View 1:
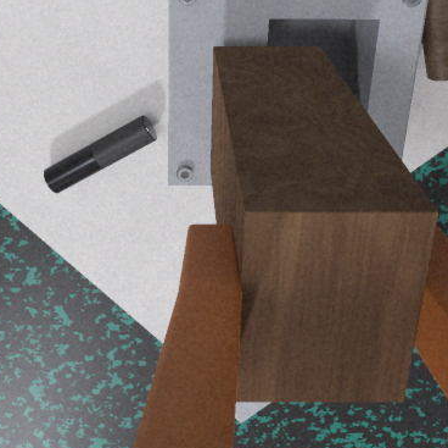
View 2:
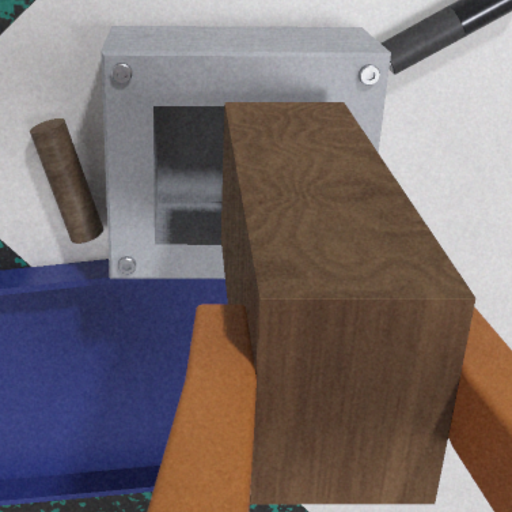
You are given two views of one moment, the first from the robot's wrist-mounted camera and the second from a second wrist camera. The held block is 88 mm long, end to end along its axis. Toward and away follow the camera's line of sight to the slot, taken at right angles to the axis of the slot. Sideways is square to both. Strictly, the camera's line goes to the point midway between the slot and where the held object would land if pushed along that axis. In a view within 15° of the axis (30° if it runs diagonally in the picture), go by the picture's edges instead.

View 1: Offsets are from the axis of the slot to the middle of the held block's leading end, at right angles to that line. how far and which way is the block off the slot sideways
18.1 mm left
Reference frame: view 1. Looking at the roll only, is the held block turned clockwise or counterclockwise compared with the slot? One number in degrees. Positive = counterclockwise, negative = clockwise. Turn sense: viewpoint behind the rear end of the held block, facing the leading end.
0
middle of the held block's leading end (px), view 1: (262, 110)
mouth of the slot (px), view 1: (317, 86)
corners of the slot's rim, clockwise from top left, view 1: (269, 18), (380, 19), (362, 148), (260, 147)
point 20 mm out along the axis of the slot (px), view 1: (332, 112)
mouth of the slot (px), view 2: (212, 178)
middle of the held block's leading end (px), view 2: (279, 173)
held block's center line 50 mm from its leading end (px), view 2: (311, 274)
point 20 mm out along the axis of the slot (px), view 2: (215, 210)
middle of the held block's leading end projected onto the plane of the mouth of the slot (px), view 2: (276, 162)
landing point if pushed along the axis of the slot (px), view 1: (259, 101)
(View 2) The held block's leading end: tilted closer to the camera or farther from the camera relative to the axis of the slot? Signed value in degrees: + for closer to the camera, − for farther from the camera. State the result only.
0
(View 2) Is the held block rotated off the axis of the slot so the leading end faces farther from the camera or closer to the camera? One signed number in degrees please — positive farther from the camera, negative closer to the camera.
0
